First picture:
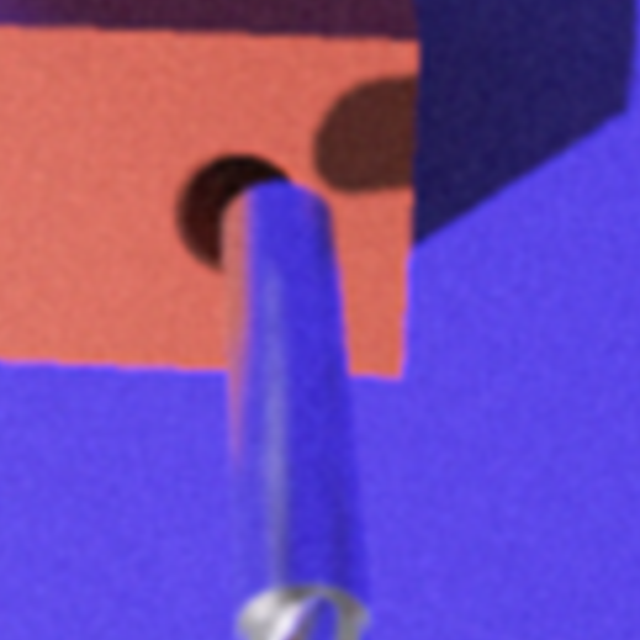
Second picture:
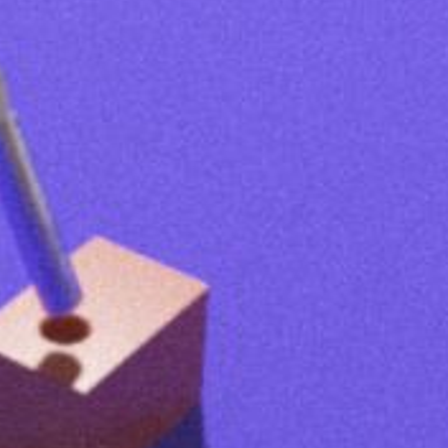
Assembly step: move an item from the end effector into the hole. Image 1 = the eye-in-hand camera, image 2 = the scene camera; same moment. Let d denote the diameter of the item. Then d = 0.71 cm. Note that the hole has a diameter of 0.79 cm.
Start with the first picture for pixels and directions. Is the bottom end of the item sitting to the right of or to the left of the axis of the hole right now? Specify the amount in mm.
Right, 2.4 mm
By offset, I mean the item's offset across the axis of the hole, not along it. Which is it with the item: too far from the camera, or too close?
Too close to the camera, 2.0 mm.
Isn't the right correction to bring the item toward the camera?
No
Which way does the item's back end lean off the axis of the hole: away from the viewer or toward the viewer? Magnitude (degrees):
Away, 20 degrees
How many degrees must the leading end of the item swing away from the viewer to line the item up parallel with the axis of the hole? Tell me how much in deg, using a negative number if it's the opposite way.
20
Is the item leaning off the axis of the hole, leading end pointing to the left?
Yes
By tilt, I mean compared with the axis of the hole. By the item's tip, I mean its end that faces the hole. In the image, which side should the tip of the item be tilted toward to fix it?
Right
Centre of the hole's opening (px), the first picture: (241, 212)
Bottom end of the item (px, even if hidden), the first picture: (279, 220)
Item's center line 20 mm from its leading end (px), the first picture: (292, 445)
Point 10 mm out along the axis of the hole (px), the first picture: (233, 262)
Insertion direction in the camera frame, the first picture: [0.03, -0.26, 0.96]
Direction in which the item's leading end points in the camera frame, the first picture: [-0.04, -0.59, 0.81]
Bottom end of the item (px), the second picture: (64, 306)
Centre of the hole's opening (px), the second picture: (64, 328)
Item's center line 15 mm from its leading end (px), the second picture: (34, 225)
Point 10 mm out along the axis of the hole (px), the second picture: (65, 278)
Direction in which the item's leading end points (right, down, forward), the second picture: [0.30, 0.87, 0.40]
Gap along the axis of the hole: 6.7 mm
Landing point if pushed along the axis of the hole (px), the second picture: (63, 340)
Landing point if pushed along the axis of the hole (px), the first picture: (282, 189)
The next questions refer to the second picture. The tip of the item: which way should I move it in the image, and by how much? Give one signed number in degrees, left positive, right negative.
19°
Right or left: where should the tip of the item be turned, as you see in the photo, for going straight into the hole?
left
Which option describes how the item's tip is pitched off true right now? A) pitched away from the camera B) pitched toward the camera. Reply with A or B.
B
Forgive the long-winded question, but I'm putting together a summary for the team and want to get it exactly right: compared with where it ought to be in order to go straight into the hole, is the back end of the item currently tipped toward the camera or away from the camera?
Away
